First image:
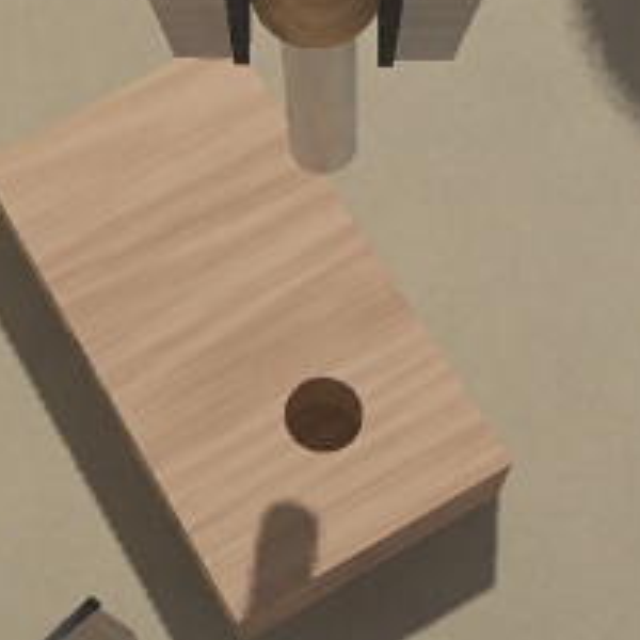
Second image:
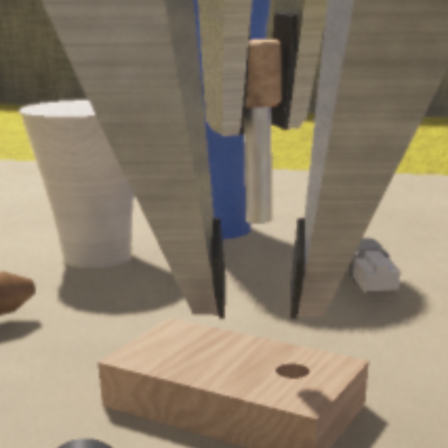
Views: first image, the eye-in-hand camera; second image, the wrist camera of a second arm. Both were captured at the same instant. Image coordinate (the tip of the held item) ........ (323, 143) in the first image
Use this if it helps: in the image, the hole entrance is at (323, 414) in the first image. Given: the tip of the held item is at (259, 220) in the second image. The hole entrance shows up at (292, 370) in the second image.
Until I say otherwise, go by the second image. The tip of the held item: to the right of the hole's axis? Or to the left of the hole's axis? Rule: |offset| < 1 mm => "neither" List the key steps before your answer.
Bottom at (259, 220), hole at (292, 370)
Gap along the axis ≈ 32.0 mm
Pushed straight in, it lands at (258, 348)
Its miss has a component of 35.0 px to the left
Scale that way ≈ 4.2 px/mm
Offset = 35.0 / 4.2 = 8.3 mm
Answer: Left

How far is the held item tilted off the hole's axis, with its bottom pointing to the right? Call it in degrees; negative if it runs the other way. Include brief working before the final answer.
Bottom at (259, 220)
30 mm back along its center line: (257, 77)
If it were straight, that would be at (260, 77)
The difference has a component of 3.5 px to the left
At about 4.84 px/mm, that's 3.5 / 4.84 = 0.7 mm
Its top leans asin(0.7 / 30) = 1° that way, so its bottom points to the right
Answer: 1

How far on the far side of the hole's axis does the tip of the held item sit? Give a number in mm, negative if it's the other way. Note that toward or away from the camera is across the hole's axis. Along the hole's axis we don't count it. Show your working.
The second image: bottom at (259, 220), hole at (292, 370)
The first image: bottom at (323, 143), hole at (323, 414)
Let g be the gap along the axis, d the offset away from the second image's camera, and s the offset to the right in the second image
s ≈ -8.3 mm
In the second image it looks 33.9 mm out along the axis: 0.89 g + 0.45 d + 0.01 s = 33.9
In the first image it looks 23.2 mm out along the axis: 0.29 g + 0.81 d - 0.5 s = 23.2
Solving: g = 32.1 mm, d = 12.0 mm
Answer: 12.0
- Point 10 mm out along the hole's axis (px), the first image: (324, 384)
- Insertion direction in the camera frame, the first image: [0.05, 0.39, 0.92]
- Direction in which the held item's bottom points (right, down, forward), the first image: [0.07, 0.39, 0.92]
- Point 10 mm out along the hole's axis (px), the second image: (294, 331)
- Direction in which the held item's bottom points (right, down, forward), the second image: [0.04, 0.88, 0.48]
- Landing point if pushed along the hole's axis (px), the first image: (320, 278)
